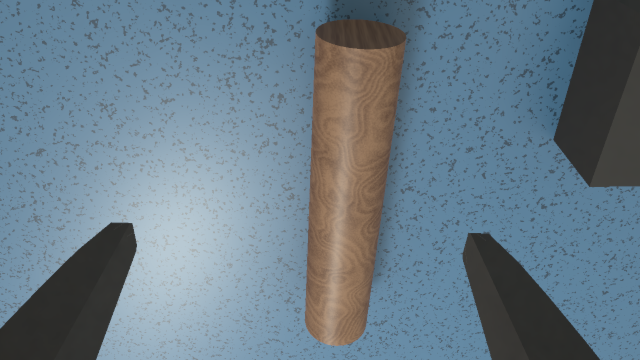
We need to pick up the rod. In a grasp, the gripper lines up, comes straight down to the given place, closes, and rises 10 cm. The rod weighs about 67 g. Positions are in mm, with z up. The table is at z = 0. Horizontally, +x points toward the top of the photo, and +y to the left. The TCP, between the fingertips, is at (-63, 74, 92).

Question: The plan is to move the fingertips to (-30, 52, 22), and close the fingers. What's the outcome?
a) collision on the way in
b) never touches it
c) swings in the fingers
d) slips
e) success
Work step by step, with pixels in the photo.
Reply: Open fingertips: (245, 12) and (496, 23)
Their height above the table: 22 mm
Way in: clear.
Between the pads: nothing. They close 3 mm to the side of it.
Answer: b

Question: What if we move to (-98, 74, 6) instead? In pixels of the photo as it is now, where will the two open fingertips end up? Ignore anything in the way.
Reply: (211, 163) and (403, 170)

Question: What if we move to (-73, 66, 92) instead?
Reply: (173, 263) and (489, 272)
